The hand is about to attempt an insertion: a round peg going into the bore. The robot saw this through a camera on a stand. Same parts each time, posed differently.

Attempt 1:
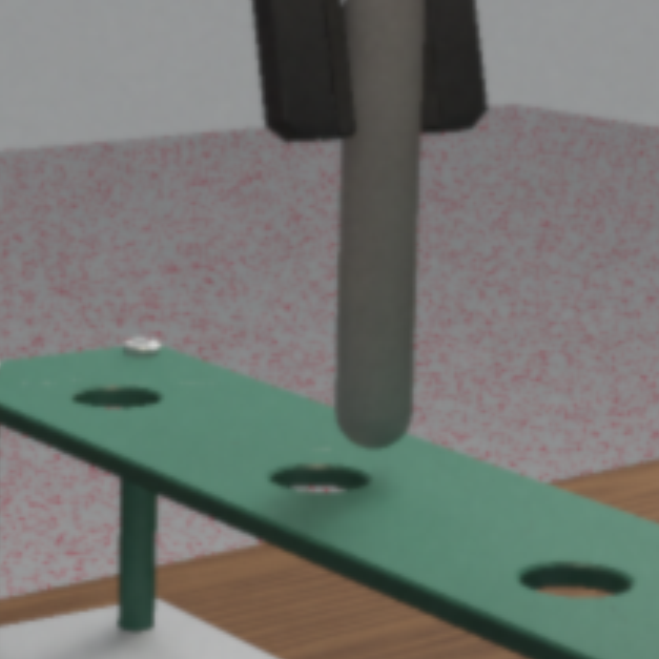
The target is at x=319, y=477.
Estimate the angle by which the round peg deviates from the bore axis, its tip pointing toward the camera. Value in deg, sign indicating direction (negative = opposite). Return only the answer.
0
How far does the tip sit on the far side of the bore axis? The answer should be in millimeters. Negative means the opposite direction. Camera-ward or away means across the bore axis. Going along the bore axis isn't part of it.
3
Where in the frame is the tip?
x=372, y=447
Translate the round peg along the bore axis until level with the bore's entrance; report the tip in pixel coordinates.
x=372, y=471
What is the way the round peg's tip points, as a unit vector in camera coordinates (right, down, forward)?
[-0.02, 1.00, 0.08]
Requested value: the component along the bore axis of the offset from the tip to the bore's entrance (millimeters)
3 mm

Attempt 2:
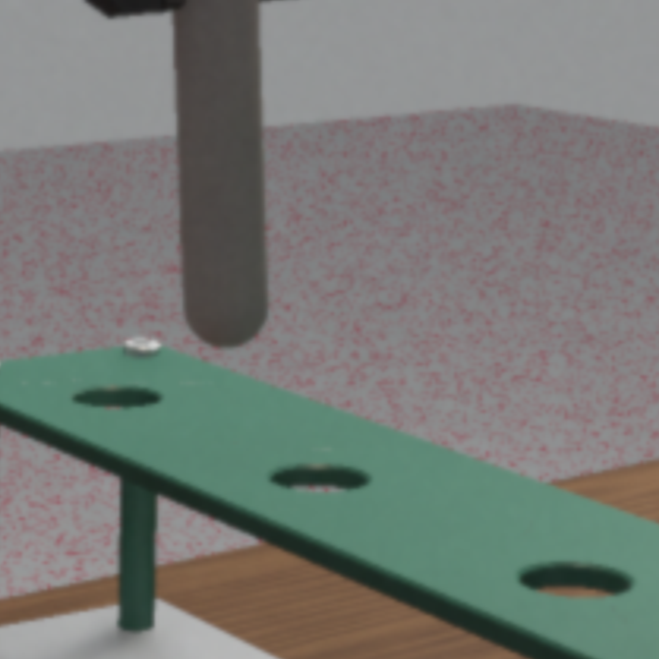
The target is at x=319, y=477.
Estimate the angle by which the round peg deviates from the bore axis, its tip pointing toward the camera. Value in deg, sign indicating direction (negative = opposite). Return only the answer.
-2
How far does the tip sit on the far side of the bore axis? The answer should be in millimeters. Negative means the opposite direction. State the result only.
-23
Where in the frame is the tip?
x=227, y=346
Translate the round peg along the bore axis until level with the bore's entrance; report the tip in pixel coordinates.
x=223, y=533
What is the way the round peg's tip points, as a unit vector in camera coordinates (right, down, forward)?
[0.03, 0.99, 0.13]
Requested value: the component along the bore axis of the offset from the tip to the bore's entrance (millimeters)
19 mm

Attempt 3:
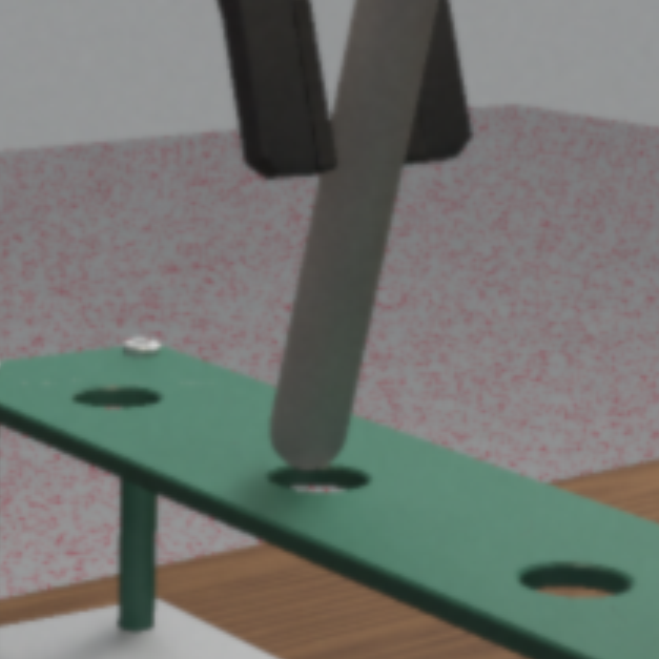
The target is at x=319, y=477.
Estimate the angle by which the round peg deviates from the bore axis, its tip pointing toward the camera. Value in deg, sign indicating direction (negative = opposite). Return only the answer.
-7
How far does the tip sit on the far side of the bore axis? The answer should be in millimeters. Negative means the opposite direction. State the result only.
3
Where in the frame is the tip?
x=300, y=465
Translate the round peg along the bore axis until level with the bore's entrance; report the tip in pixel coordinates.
x=300, y=468
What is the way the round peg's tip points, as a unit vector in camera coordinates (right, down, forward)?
[-0.19, 0.96, 0.20]
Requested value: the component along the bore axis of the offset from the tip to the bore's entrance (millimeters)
0 mm

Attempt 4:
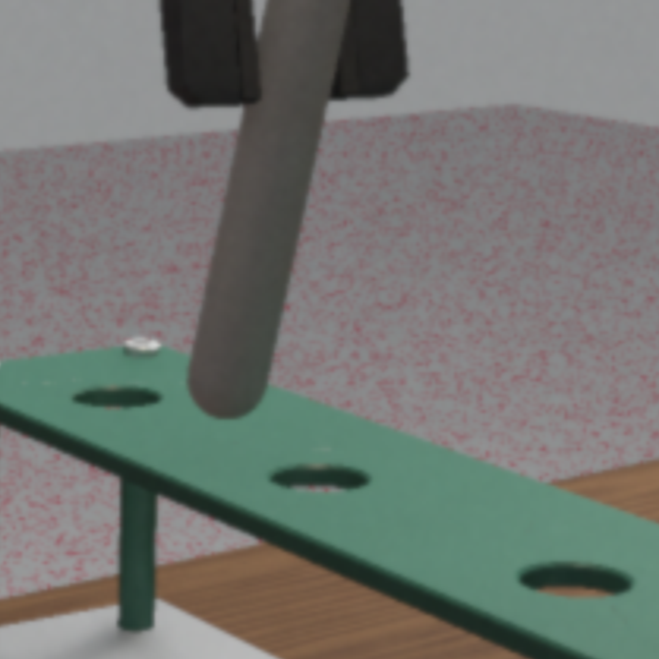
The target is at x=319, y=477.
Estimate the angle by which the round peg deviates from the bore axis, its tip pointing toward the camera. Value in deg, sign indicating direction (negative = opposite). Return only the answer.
0
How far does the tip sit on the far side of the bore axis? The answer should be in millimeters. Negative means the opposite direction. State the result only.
-6
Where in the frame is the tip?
x=219, y=417
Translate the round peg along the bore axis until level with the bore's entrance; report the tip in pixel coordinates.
x=217, y=490
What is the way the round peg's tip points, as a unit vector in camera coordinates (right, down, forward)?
[-0.21, 0.97, 0.09]
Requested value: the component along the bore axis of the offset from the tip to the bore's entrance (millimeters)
8 mm

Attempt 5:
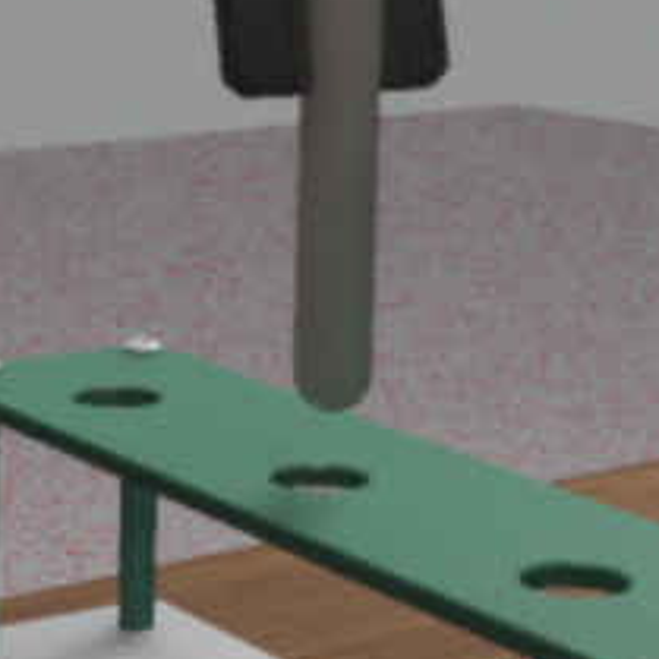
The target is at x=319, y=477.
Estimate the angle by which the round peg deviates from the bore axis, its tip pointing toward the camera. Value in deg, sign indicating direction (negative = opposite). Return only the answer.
0
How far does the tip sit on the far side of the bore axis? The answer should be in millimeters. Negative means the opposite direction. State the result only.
-2
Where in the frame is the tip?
x=331, y=410
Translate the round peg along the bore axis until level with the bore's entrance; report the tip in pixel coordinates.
x=330, y=483
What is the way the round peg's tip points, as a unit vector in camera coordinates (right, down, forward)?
[-0.02, 1.00, 0.08]
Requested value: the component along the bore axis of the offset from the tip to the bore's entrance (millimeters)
8 mm

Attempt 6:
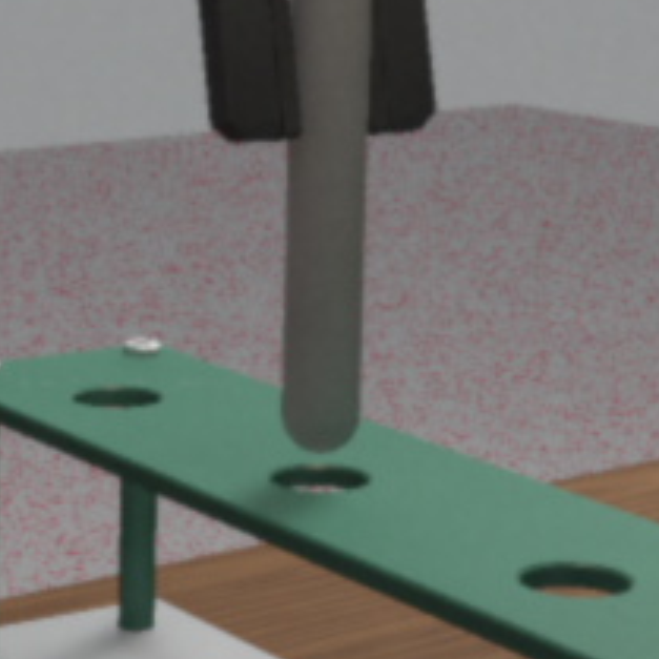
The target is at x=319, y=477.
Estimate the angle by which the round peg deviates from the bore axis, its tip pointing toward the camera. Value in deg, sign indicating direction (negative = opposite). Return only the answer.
0
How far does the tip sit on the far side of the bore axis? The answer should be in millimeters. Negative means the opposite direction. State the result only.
0
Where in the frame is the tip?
x=319, y=451
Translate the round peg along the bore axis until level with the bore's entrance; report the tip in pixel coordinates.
x=319, y=477
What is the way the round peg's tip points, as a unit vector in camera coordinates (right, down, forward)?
[-0.02, 1.00, 0.08]
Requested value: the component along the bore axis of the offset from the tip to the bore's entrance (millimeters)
3 mm

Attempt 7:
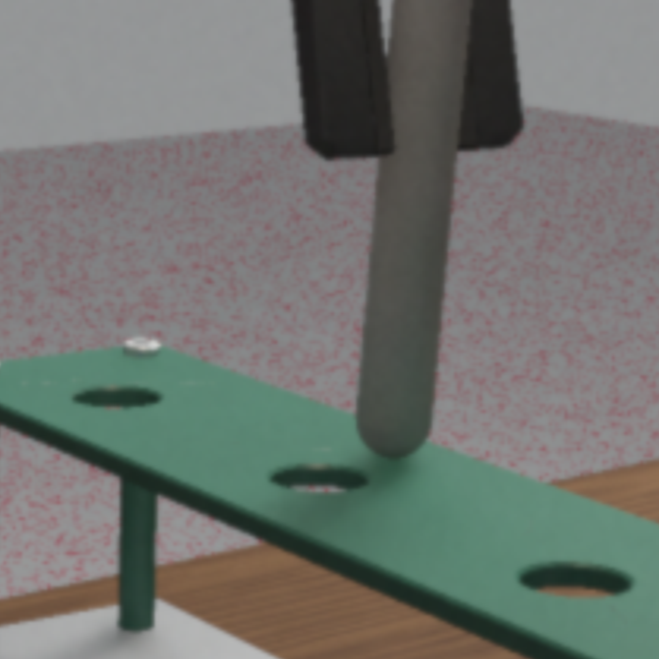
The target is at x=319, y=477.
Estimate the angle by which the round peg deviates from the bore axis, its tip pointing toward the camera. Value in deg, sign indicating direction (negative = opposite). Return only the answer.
-2
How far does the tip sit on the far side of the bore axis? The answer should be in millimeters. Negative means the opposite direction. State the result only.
9
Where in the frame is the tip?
x=390, y=456
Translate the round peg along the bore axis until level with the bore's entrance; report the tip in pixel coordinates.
x=390, y=458
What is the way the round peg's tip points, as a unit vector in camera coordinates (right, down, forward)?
[-0.08, 0.99, 0.12]
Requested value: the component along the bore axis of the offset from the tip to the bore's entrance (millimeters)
0 mm

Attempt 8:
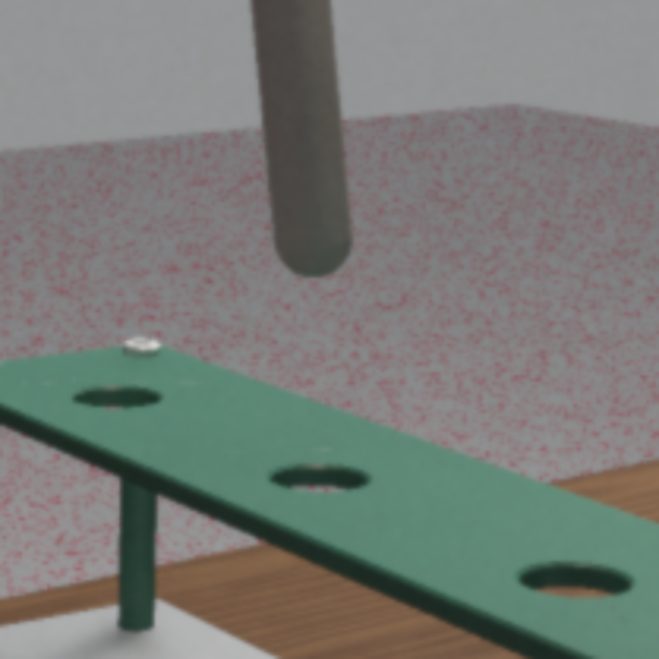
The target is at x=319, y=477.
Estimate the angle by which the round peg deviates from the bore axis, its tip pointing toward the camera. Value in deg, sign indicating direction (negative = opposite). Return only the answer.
-4
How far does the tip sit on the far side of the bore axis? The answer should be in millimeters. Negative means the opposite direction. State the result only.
1
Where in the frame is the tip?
x=316, y=275
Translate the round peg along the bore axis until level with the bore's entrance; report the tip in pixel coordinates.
x=312, y=473
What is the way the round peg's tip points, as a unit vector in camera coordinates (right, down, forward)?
[0.10, 0.98, 0.15]
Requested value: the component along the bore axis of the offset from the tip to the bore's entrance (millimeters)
22 mm
